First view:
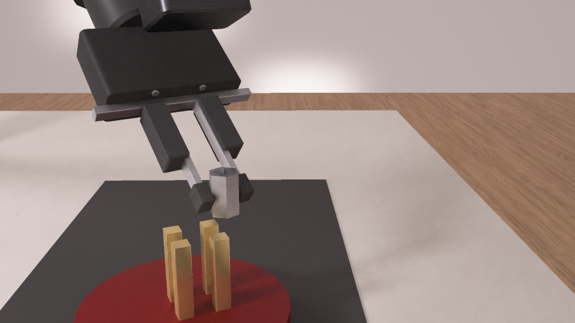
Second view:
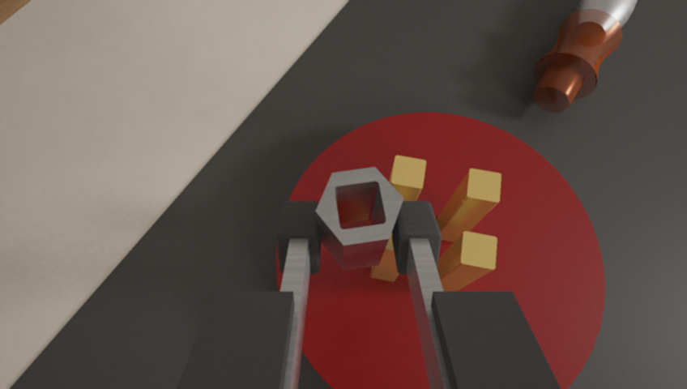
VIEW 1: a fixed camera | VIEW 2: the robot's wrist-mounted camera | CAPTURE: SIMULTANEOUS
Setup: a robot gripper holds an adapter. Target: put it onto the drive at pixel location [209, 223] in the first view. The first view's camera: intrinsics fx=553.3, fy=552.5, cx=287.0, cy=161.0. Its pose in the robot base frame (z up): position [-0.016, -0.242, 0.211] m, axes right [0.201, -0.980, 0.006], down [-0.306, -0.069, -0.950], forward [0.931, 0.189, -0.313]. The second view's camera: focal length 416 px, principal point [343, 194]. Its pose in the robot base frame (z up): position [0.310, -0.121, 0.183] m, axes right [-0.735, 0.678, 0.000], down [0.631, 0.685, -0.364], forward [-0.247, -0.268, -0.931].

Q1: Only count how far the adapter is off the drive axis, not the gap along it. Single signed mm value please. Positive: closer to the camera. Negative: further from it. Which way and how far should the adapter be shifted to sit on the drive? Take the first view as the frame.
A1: 7.5
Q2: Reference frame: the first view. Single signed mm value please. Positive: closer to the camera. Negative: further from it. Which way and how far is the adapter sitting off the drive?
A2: -7.5
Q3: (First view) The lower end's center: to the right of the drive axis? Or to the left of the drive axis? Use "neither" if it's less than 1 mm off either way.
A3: right
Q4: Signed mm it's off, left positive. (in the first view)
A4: -9.9 mm
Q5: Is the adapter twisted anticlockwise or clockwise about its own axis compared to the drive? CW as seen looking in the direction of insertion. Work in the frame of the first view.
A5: anticlockwise
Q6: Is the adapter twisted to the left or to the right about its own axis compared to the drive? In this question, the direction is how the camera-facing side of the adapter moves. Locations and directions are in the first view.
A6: right
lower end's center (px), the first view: [224, 213]
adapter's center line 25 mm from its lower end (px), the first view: [223, 175]
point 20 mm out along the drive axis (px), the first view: [207, 192]
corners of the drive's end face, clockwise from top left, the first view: [199, 221], [214, 219], [218, 225], [203, 227]
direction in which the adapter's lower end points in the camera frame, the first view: [-0.01, 0.95, 0.31]
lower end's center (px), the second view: [356, 238]
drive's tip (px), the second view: [399, 234]
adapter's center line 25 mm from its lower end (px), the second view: [359, 208]
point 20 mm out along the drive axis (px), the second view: [409, 211]
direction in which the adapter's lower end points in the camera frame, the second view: [0.00, 0.36, 0.93]
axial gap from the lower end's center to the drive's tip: 3.0 mm
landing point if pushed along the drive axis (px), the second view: [355, 241]
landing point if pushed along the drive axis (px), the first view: [225, 217]
